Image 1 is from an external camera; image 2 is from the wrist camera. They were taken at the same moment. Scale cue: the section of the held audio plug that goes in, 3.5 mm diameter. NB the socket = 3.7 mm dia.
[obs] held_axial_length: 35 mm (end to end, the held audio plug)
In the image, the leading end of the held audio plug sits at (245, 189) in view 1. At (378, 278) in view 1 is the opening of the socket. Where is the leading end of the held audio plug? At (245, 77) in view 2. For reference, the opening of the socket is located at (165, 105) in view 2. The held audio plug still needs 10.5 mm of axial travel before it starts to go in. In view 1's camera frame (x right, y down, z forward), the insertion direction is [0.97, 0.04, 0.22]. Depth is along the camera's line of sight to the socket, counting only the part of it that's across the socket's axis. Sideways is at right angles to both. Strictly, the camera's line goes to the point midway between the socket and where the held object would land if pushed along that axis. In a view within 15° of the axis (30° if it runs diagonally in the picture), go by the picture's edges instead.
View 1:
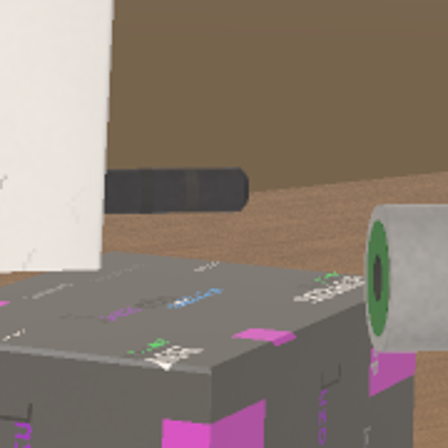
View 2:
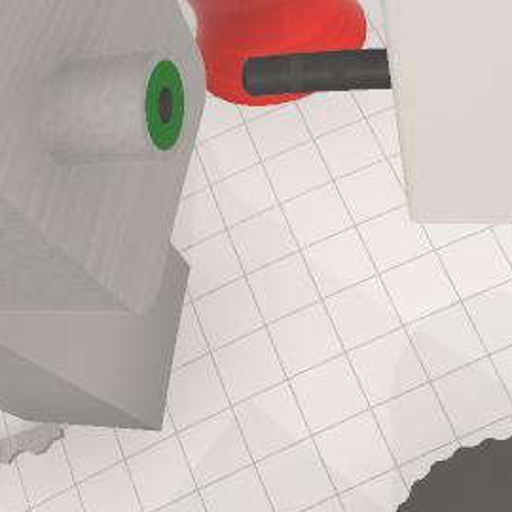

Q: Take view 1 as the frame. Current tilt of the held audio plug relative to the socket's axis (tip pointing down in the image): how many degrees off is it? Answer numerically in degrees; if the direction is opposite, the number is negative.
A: -1

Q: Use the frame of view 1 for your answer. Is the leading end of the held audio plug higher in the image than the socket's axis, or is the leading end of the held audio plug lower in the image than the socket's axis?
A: Higher

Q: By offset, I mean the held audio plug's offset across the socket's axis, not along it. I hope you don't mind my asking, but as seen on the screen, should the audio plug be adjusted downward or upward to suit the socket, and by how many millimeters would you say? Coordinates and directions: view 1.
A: Downward, 7.0 mm

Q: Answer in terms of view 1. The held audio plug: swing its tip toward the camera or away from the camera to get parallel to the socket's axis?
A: Toward

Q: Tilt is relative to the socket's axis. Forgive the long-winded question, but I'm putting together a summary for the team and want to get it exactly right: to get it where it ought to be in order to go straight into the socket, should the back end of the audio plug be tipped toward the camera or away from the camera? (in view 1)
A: Away

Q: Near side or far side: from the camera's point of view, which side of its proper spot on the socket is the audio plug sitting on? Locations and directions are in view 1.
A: Far side

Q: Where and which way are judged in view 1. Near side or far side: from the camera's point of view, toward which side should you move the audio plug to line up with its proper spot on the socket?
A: Near side
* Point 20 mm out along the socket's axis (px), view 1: (126, 280)
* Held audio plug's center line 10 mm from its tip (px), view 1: (121, 191)
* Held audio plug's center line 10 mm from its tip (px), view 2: (363, 69)
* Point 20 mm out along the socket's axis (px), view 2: (368, 101)
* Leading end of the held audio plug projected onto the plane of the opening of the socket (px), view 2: (134, 84)
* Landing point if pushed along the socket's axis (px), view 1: (375, 189)

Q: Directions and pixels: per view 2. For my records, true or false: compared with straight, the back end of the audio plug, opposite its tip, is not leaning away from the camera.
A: False

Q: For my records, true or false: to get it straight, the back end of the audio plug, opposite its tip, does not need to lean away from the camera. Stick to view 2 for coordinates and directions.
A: True
